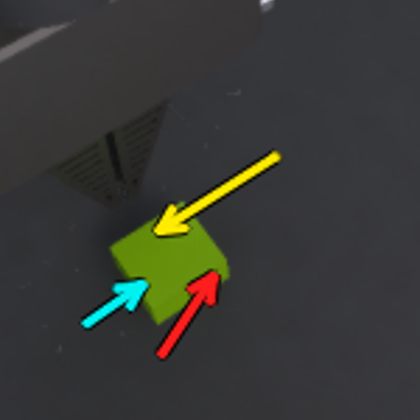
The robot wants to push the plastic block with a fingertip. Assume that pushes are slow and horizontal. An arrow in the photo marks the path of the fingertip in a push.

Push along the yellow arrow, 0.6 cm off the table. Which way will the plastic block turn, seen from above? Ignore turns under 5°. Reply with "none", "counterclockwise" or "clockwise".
counterclockwise
